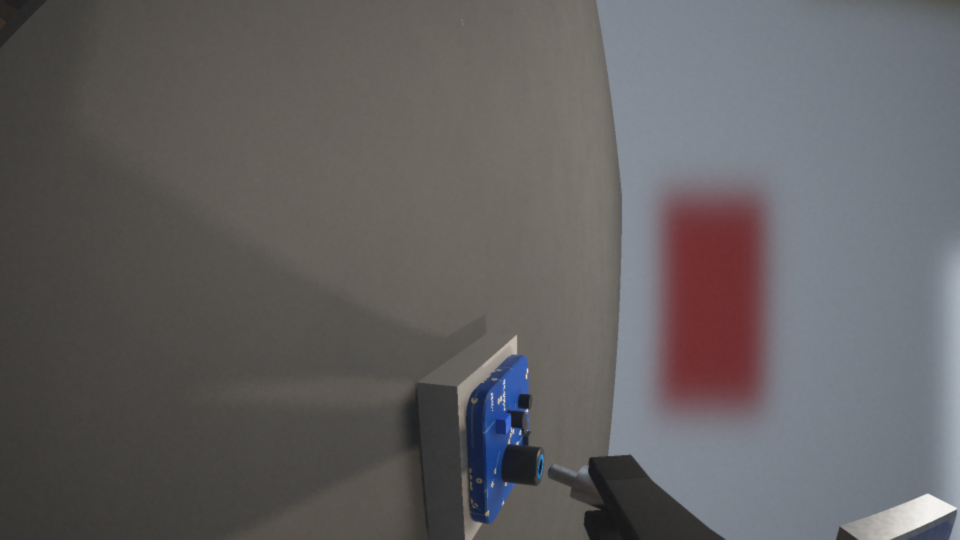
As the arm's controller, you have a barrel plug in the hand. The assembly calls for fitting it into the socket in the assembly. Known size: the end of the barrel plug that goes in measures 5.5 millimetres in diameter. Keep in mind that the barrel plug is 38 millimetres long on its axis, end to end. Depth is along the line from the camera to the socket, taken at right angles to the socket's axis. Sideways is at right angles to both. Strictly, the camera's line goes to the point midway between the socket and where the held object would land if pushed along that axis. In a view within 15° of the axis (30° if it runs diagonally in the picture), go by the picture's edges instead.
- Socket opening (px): (540, 466)
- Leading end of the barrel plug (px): (550, 470)
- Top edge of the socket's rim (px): (541, 458)
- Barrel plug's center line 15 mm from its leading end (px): (589, 485)
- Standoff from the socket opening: 3.4 mm
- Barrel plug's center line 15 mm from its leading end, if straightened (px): (593, 474)
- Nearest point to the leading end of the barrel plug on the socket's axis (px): (550, 467)
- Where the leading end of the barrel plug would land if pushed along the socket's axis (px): (540, 469)

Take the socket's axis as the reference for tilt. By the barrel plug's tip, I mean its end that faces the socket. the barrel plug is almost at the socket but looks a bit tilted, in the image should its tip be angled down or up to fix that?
its tip should be angled down.

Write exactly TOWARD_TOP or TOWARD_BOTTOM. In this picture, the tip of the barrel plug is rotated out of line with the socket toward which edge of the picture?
TOWARD_TOP

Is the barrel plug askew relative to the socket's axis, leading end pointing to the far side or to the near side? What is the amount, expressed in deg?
Far side, 8.6 degrees

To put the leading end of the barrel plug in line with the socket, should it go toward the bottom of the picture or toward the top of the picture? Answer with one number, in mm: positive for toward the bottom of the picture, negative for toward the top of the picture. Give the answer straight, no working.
-0.9
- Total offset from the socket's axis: 1.2 mm
